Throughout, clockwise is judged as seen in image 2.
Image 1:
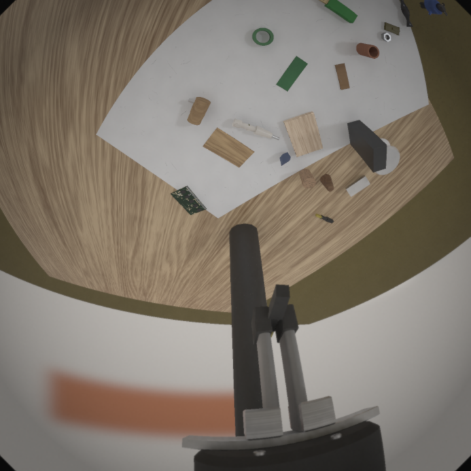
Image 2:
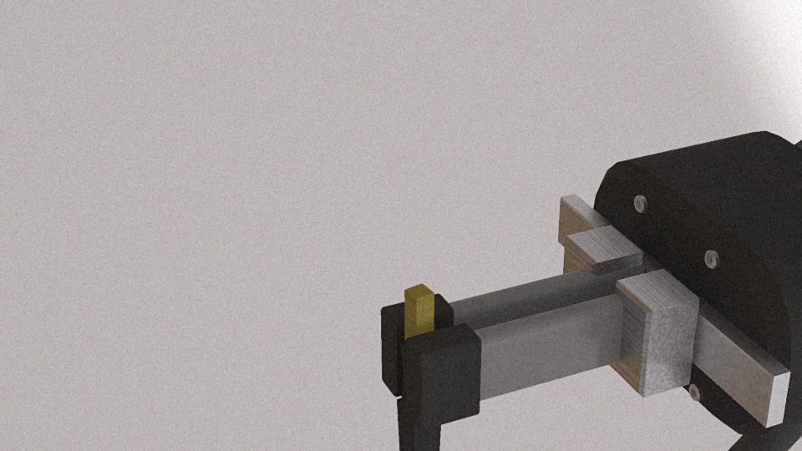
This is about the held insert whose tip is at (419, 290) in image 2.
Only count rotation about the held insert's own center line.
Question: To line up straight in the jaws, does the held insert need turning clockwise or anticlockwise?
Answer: clockwise

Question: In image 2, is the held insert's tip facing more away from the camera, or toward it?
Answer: toward
